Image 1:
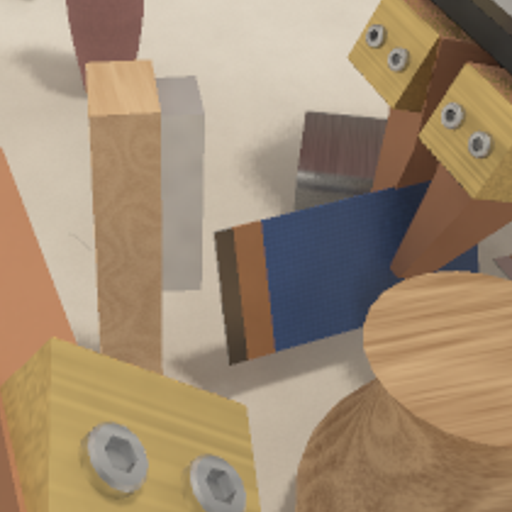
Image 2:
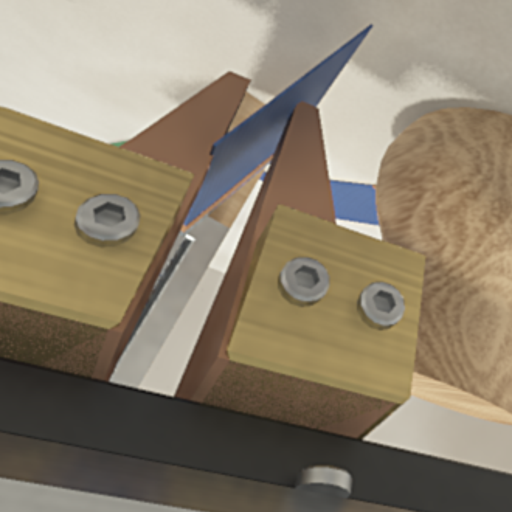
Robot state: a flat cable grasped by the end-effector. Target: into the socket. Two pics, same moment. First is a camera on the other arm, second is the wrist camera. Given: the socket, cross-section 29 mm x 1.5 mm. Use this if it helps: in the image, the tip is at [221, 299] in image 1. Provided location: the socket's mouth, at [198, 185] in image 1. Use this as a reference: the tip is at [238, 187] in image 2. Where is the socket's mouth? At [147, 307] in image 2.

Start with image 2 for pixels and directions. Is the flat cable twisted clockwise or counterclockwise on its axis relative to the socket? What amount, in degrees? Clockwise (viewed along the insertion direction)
clockwise, 19°

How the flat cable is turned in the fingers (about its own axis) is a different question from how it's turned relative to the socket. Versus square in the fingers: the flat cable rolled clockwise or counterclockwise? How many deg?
clockwise, 26°

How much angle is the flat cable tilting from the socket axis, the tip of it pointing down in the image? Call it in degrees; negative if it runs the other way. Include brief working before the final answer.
Tip at [238, 187]
50 mm back along its center line: [288, 101]
If it were straight, that would be at [370, 155]
The difference has a component of 54.0 px up in the image
At about 6.68 px/mm, that's 54.0 / 6.68 = 8.1 mm
Its tail end leans asin(8.1 / 50) = 9° that way, so its tip points down in the image
Final answer: 9

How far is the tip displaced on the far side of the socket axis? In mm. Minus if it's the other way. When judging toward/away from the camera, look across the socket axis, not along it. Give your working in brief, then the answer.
Image 2: tip at [238, 187], socket at [147, 307]
Image 1: tip at [221, 299], socket at [198, 185]
Let g be the gap along the axis, d the offset away from image 2's camera, and s the offset downward in image 2
s ≈ -21.7 mm
In image 2 it looks 10.0 mm out along the axis: 0.27 g + 0.92 d + 0.28 s = 10.0
In image 1 it looks 2.9 mm out along the axis: 0.99 g + 0.04 d + 0.1 s = 2.9
Solving: g = 4.5 mm, d = 16.2 mm
Final answer: 16.2

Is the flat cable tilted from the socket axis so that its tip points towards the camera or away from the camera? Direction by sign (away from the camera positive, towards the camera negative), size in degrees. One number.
14

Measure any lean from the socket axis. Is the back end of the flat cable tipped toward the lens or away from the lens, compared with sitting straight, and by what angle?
Toward the lens, 14°

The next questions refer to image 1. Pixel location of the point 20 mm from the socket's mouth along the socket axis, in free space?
[307, 179]

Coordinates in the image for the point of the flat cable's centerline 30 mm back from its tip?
[356, 263]

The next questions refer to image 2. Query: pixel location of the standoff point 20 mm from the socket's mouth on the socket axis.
[183, 311]

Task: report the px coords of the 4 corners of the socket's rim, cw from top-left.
[186, 236], [193, 240], [103, 386], [95, 383]

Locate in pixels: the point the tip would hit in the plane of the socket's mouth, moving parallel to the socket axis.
[229, 189]

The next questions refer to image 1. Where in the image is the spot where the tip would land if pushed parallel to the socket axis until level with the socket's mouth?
[198, 300]

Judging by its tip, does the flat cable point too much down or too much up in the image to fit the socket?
down
